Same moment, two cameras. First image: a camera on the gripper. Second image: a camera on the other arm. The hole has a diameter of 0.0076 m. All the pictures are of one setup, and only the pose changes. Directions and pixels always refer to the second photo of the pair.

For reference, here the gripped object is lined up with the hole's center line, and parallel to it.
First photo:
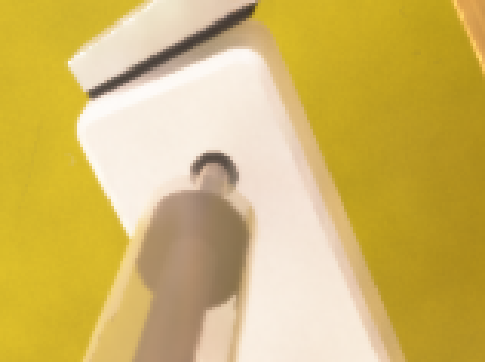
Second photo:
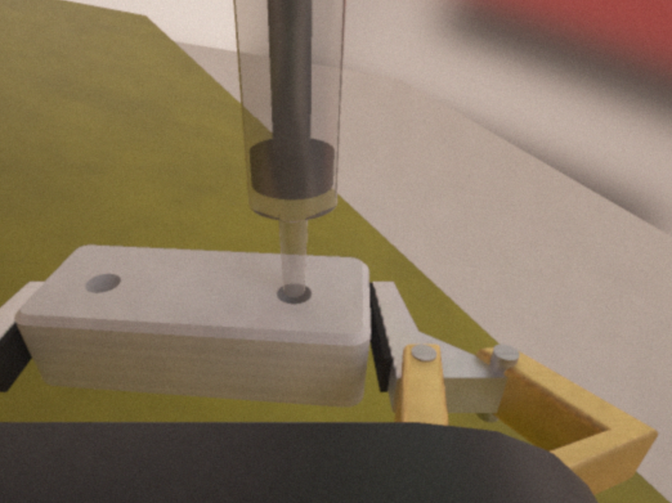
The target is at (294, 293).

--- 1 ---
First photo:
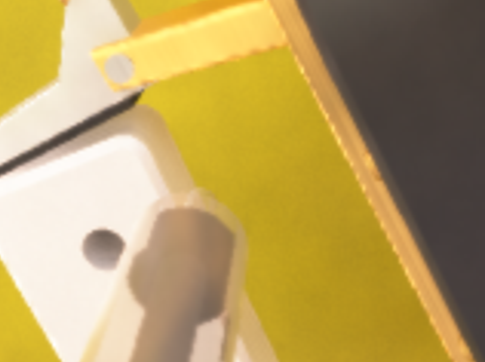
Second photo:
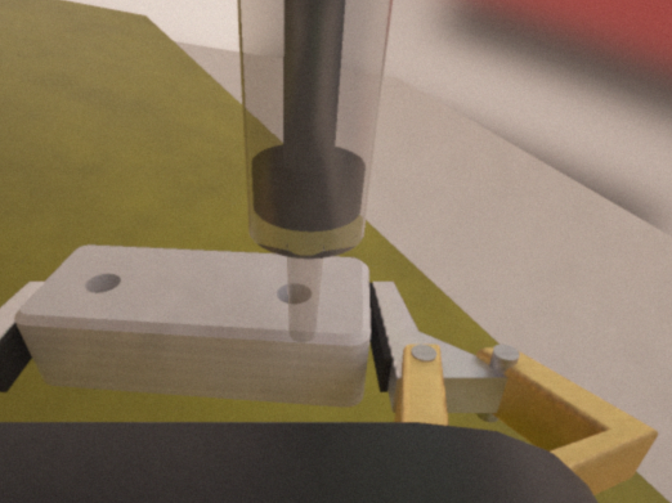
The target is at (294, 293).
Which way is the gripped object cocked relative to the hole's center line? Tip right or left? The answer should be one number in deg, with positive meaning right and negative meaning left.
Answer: -2
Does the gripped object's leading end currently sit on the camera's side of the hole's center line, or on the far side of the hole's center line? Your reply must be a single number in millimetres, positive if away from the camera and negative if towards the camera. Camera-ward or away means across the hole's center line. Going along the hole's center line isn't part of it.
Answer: -20.3
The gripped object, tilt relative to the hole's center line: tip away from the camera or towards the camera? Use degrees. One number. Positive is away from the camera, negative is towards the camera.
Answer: 2
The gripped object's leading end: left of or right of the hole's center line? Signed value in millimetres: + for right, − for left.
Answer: 1.5
